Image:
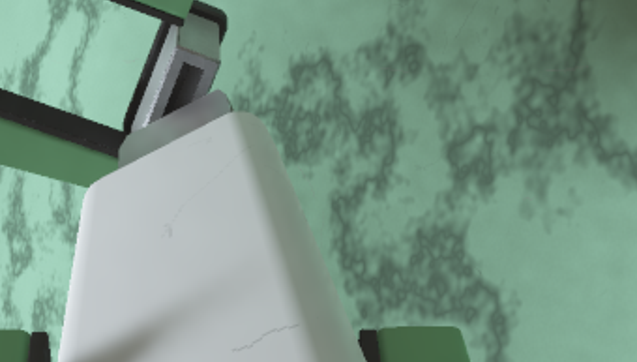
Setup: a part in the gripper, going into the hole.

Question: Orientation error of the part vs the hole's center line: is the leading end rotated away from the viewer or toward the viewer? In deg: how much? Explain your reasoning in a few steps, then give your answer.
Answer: If it were straight, the part would be seen about 18° from end-on
It's seen about 13° from end-on
Its rear end leans 18 - 13 = 5° toward the viewer, so its leading end points away from the viewer
Final answer: away, 5°
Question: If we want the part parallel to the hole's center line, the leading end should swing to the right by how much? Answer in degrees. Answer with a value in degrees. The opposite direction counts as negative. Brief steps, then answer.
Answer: Leading end at [174, 115]
50 mm back along its center line: [184, 215]
If it were straight, that would be at [165, 258]
The difference has a component of 16.5 px to the right
At about 9.21 px/mm, that's 16.5 / 9.21 = 1.8 mm
Its rear end leans asin(1.8 / 50) = 2° that way, so its leading end points to the left
Final answer: 2
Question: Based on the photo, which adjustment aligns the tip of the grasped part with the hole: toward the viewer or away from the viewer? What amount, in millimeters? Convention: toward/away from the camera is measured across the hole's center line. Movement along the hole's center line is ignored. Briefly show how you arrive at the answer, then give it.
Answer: Leading end at [174, 115], hole at [171, 121]
Gap along the axis ≈ 2.5 mm
Pushed straight in, it lands at [174, 109]
Its miss has a component of 11.6 px toward the viewer
Scale that way ≈ 6.47 px/mm
Offset = 11.6 / 6.47 = 1.8 mm
Final answer: away, 1.8 mm
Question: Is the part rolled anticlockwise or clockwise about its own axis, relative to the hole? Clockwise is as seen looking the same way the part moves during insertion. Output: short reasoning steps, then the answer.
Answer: Across its leading end, its midline runs from [128, 138] to [219, 91]
Matched to the hole, that would run from [155, 161] to [192, 67]
So it's rolled about 41° clockwise
Final answer: clockwise
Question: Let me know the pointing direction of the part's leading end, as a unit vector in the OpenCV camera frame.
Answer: [-0.05, -0.30, 0.95]
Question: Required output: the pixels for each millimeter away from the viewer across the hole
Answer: 6.4
